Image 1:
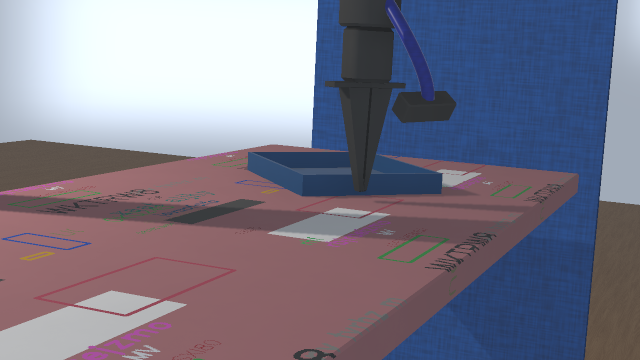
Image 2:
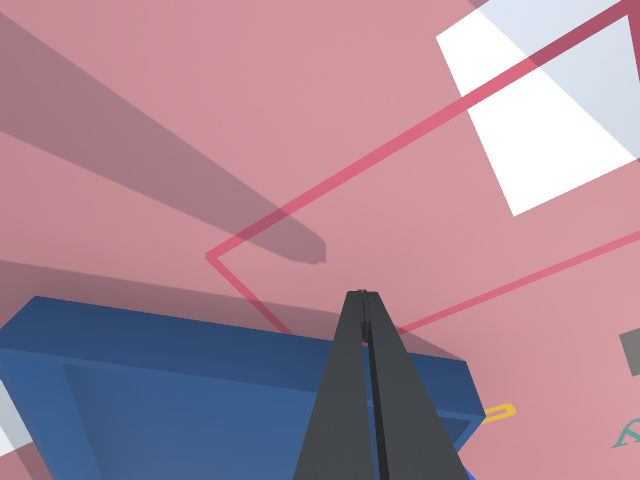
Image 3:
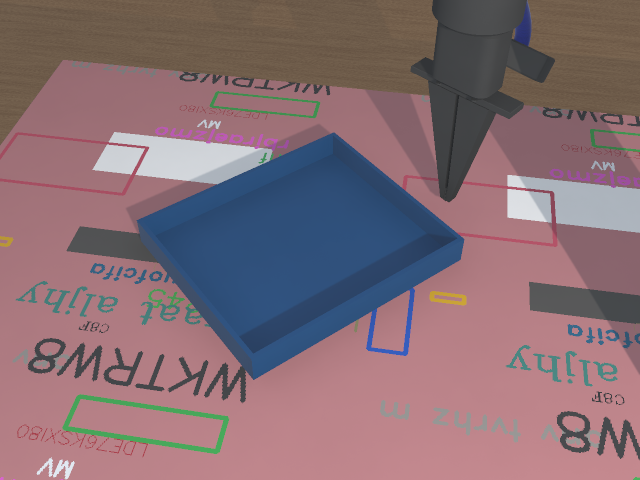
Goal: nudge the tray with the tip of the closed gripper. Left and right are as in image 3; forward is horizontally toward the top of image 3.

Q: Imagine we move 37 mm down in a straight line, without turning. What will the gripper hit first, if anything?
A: The table
